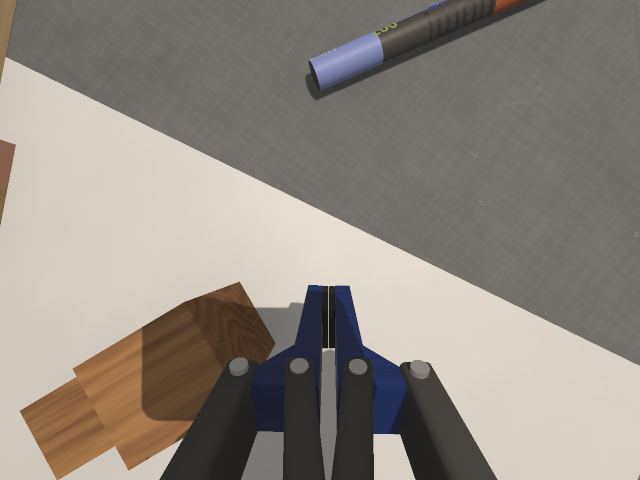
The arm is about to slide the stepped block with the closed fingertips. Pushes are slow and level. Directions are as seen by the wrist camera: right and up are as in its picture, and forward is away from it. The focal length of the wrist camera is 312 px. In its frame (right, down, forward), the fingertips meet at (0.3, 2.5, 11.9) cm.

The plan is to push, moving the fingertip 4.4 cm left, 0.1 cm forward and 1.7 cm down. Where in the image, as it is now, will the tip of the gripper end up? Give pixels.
(212, 349)

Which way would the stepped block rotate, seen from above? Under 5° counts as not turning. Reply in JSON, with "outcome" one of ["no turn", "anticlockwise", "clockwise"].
{"outcome": "no turn"}
